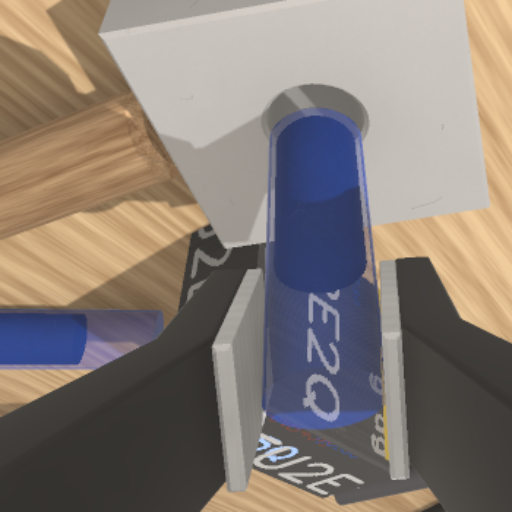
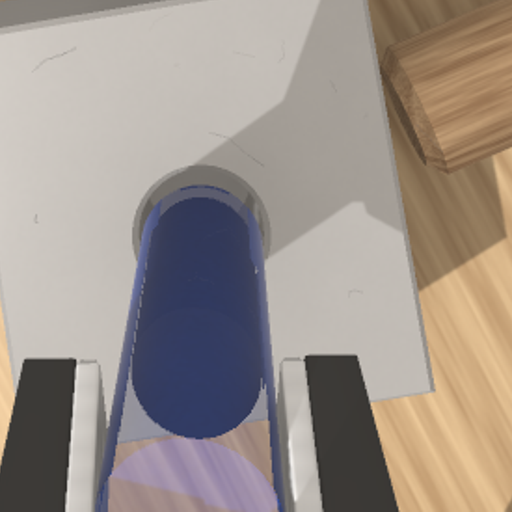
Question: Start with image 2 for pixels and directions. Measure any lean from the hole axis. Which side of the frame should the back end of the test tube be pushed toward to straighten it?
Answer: Right
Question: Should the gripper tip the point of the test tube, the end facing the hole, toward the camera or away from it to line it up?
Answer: Away from it
